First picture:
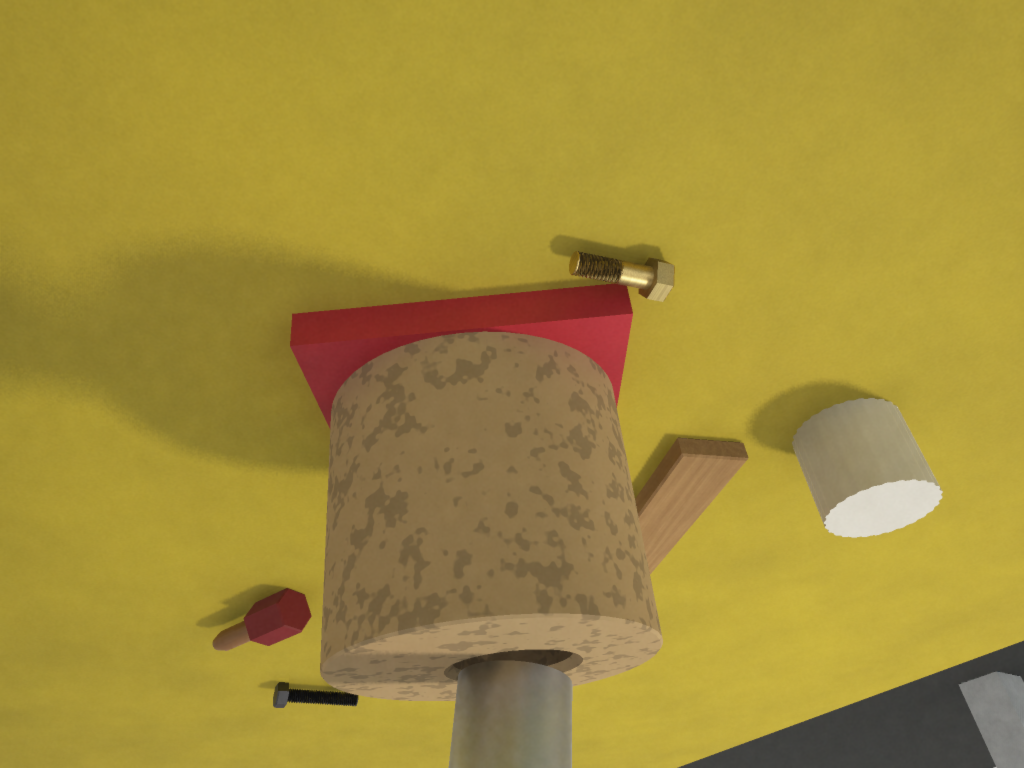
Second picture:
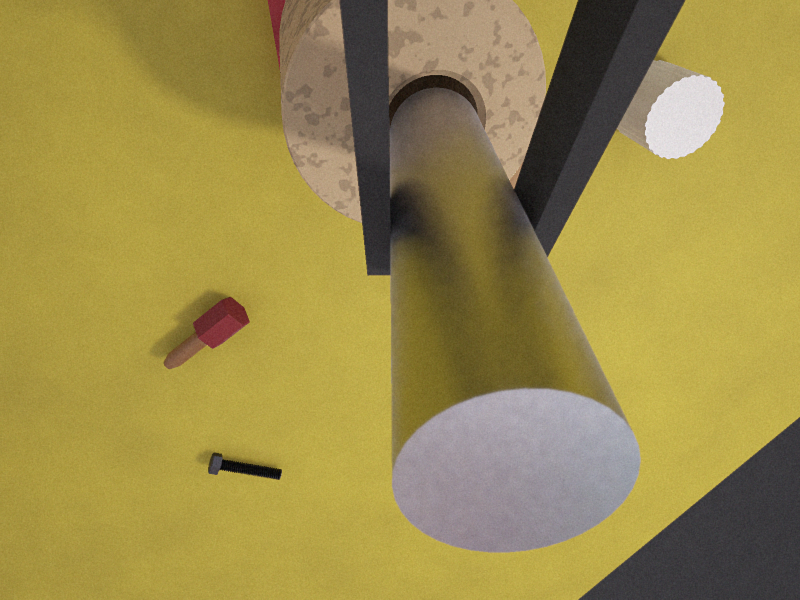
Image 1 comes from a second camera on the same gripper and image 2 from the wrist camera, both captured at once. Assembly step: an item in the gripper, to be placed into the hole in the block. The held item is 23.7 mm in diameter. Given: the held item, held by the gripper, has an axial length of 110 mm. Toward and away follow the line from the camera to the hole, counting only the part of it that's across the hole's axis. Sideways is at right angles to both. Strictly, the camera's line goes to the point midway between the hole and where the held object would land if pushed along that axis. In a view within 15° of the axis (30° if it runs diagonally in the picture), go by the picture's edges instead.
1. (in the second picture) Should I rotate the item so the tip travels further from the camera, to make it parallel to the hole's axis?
no
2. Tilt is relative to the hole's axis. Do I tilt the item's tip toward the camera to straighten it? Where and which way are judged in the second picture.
Yes.
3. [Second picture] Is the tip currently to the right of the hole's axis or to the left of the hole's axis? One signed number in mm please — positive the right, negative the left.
-1
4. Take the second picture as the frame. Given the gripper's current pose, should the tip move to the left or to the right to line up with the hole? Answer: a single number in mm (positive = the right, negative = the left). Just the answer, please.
1
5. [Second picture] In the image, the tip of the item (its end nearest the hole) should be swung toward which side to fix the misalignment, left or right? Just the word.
left
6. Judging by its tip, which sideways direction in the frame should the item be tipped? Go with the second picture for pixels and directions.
Left
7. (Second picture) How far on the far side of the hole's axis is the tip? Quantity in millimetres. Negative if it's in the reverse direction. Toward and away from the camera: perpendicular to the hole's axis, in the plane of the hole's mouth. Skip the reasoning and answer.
1
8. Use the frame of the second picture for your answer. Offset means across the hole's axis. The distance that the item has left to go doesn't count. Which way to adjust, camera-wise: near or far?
Near.
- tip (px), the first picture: [514, 681]
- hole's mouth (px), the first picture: [513, 667]
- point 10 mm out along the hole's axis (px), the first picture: [518, 719]
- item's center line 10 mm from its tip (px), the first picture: [512, 732]
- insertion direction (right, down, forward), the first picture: [-0.09, -0.84, 0.54]
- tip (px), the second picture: [434, 134]
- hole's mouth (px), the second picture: [432, 126]
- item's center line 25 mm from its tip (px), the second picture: [442, 168]
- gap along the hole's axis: 3 mm
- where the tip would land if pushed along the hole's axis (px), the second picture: [432, 130]
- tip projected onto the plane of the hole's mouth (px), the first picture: [513, 668]
